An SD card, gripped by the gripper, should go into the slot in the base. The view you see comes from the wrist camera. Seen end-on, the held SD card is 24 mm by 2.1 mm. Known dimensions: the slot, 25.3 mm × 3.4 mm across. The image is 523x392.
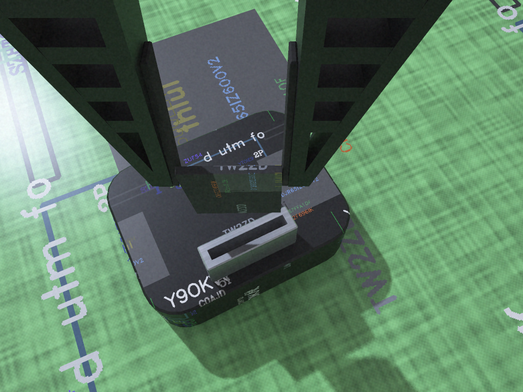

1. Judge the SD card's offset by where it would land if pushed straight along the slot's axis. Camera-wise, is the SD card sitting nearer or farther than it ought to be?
farther
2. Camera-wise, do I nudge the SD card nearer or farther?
nearer
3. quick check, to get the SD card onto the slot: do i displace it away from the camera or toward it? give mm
toward the camera, 4.9 mm
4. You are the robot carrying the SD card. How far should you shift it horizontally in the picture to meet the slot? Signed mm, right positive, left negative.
+1.6 mm
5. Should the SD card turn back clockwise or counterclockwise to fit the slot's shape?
counterclockwise
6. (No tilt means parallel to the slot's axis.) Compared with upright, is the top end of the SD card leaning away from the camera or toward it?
toward
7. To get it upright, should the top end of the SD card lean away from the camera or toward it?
away
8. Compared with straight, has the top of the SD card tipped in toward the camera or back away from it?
It has tipped 8 degrees in toward the camera.
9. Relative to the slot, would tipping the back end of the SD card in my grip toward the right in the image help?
Yes
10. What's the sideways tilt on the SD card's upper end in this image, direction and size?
Left, 2°
